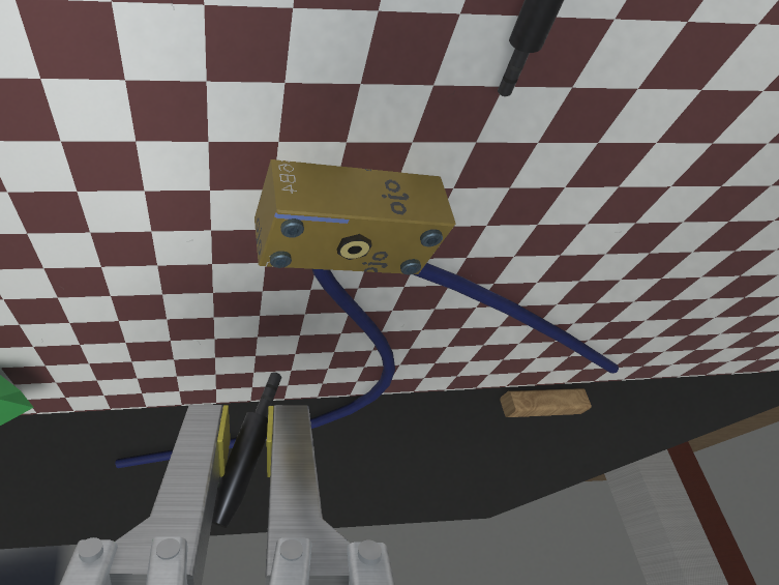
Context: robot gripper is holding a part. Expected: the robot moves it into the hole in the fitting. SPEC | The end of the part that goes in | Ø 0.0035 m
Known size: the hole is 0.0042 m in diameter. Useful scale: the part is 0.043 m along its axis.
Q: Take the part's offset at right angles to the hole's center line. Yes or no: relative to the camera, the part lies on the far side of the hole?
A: Yes
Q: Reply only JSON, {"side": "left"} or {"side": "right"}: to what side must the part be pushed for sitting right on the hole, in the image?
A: {"side": "right"}
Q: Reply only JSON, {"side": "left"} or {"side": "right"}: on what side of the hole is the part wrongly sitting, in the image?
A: {"side": "left"}
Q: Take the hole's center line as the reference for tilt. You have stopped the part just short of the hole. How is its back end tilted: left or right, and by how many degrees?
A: Left, 25°
